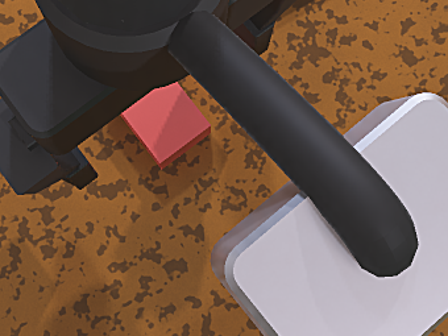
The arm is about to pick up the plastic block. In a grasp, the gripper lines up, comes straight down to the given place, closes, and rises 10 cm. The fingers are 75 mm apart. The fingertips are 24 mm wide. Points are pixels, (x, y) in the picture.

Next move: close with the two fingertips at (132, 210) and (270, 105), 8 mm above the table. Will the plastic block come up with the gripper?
Yes
